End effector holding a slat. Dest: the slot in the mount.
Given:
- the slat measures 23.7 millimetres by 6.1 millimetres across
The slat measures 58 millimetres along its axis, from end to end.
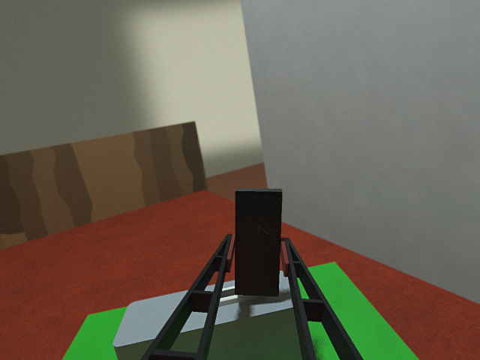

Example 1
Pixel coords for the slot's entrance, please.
x=239, y=290
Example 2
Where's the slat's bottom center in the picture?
x=256, y=292
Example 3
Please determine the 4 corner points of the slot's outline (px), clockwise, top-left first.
x=218, y=291, x=258, y=282, x=261, y=289, x=218, y=298
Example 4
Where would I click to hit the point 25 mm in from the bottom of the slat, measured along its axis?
x=257, y=250
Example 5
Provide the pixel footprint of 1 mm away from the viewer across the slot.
1.0
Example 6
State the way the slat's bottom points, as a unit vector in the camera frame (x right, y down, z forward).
[-0.01, 0.98, 0.20]
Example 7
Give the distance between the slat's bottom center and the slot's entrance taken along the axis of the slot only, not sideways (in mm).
2.2
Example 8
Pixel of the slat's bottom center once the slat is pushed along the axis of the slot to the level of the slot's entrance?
x=257, y=296
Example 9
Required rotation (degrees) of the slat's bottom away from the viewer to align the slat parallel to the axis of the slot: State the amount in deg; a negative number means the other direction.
0
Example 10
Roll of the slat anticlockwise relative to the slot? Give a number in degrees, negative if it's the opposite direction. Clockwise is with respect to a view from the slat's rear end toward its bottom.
-10
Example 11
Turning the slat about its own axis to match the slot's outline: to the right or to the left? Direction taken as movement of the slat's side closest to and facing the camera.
Right
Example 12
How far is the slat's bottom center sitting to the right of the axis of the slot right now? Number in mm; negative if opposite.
9.3
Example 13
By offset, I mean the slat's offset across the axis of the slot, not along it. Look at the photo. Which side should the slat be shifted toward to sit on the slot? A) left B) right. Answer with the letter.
A
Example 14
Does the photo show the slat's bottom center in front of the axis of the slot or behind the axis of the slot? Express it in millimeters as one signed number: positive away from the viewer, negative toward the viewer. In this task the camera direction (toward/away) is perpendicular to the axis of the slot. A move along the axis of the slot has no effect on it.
-8.4
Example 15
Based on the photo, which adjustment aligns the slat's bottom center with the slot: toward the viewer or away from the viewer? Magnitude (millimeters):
8.4 mm away
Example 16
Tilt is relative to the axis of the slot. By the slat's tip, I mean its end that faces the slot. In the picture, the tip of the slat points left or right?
left
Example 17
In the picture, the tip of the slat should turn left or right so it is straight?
right
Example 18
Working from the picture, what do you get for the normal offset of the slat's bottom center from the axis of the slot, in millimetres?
12.5
